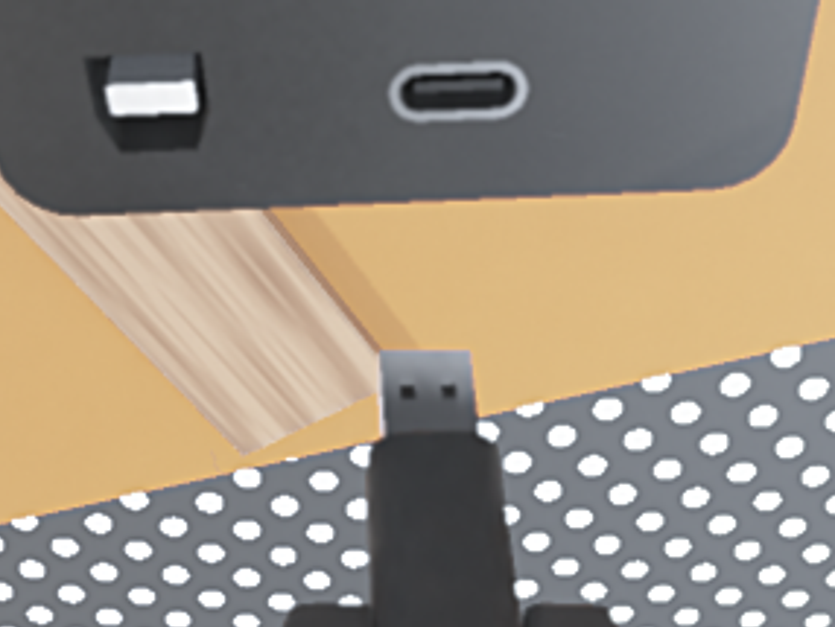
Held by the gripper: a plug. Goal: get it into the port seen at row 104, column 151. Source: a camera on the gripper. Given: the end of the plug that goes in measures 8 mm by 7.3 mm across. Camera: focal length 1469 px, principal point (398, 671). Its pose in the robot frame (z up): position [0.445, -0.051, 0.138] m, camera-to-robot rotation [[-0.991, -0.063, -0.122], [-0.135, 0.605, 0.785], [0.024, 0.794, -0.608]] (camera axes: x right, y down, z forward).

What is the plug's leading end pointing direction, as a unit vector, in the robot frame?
[0.02, 0.01, -1.00]

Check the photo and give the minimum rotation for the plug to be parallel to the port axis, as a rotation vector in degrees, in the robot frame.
[-1, 1, 0]

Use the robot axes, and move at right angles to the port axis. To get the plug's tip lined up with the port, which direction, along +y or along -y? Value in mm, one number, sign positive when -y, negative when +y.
23
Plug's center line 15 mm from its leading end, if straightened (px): (428, 501)
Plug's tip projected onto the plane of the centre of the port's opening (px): (422, 369)
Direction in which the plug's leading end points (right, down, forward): [-0.05, -0.79, 0.62]

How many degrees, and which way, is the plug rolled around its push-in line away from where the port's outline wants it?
3.7° clockwise.

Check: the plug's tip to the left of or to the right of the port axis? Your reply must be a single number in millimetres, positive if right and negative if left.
23

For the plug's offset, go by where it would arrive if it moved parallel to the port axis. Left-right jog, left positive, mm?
23 mm
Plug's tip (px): (422, 380)
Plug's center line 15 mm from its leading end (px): (433, 500)

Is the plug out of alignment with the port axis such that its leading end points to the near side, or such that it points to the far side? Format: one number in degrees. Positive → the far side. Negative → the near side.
0.7

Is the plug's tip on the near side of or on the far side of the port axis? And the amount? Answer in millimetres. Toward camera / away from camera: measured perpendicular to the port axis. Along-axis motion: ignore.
25 mm to the far side

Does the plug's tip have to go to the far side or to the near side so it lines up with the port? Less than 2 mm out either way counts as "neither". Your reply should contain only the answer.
Near side
